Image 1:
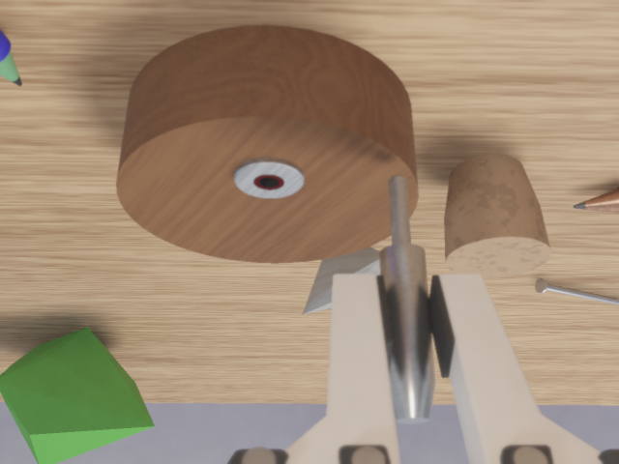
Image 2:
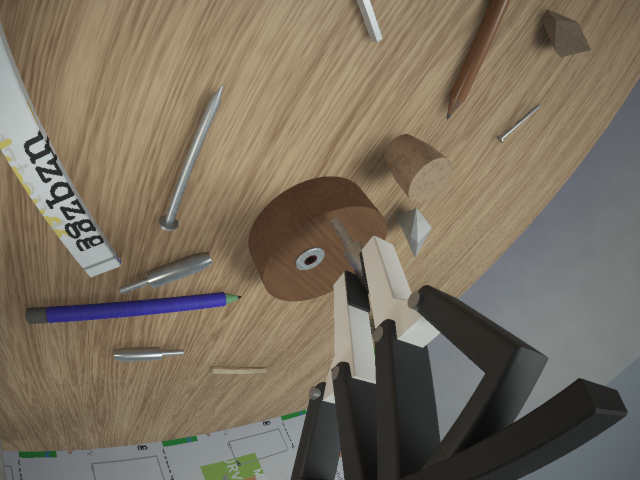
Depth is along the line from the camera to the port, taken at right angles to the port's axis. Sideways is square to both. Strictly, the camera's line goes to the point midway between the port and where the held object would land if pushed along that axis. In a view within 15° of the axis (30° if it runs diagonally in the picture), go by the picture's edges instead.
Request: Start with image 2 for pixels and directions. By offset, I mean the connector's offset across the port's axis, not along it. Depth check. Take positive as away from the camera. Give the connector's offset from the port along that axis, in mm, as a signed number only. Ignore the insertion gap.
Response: -22.1
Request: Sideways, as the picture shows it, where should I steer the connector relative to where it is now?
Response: Further left
